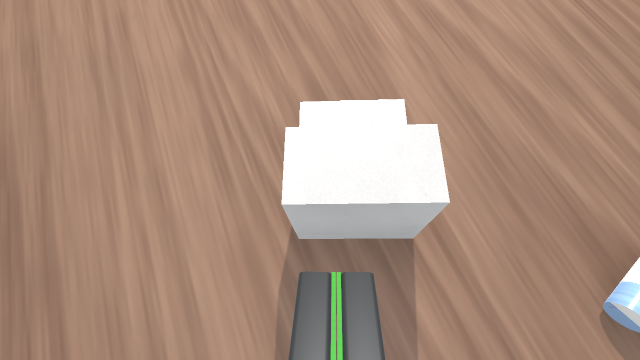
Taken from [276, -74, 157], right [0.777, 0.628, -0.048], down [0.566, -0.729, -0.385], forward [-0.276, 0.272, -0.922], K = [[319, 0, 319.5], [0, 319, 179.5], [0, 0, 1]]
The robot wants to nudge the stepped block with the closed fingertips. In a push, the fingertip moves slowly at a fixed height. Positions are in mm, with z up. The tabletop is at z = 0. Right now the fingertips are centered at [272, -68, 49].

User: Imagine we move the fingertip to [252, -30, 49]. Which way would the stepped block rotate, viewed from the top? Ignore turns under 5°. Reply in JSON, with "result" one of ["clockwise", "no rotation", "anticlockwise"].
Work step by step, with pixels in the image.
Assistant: The push goes from [336, 289] to [357, 169].
In the image, it goes mostly up.
The center of mass is at [356, 175]. Projected to the push's height, it's at [360, 147].
The push's line passes through the center of mass.
Pushing up, through the center of mass, slides it with almost no turn.
Answer: {"result": "no rotation"}

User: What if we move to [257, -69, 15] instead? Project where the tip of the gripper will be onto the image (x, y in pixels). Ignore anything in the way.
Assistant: [308, 274]
